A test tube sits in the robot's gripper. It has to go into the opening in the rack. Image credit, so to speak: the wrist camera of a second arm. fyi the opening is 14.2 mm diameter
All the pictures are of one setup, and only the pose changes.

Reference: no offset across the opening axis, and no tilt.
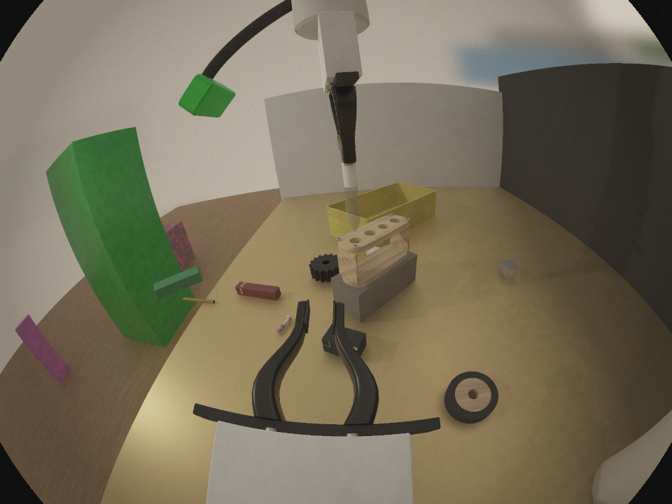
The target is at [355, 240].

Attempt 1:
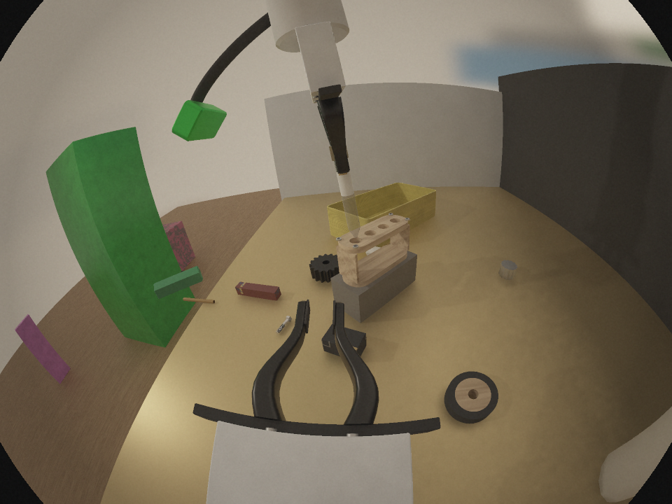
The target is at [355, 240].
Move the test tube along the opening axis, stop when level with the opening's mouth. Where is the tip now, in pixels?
[356, 239]

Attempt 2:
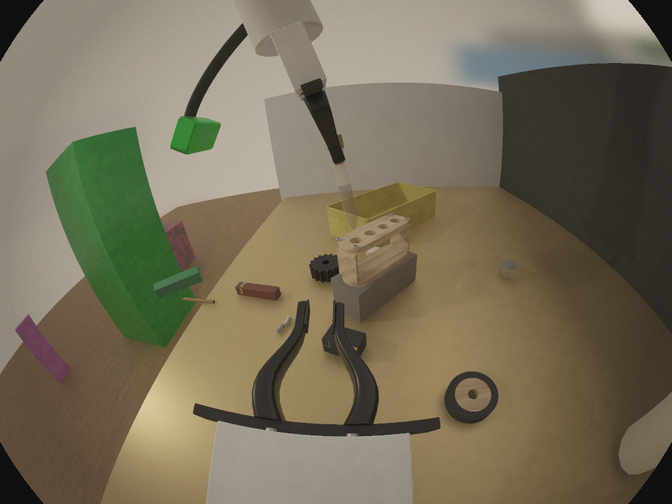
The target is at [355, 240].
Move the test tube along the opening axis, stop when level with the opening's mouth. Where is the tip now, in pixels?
[354, 238]

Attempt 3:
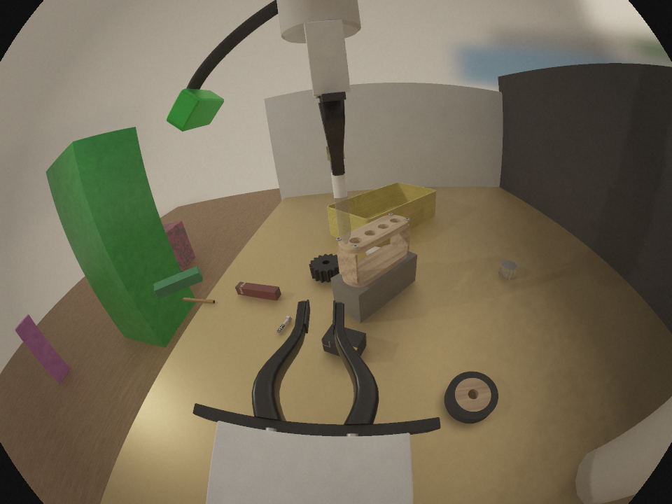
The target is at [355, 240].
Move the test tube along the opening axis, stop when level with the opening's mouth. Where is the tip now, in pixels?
[346, 245]

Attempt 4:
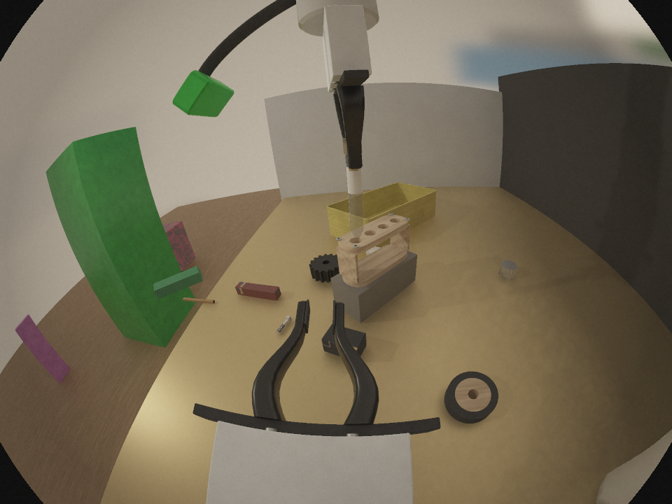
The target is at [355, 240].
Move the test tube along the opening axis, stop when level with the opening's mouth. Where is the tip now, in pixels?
[357, 246]

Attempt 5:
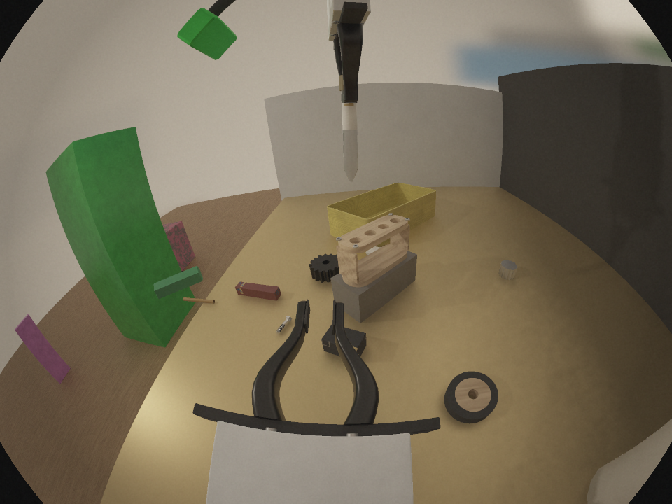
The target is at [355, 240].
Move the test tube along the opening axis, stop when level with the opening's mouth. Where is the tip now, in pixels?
[356, 242]

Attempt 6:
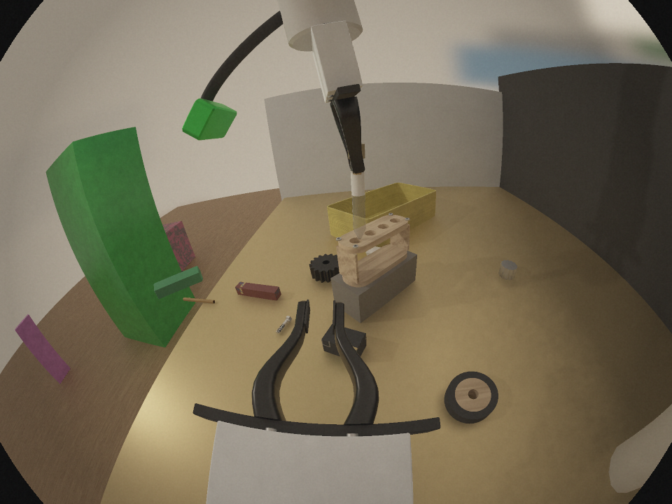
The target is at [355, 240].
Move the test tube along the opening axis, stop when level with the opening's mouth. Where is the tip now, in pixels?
[359, 239]
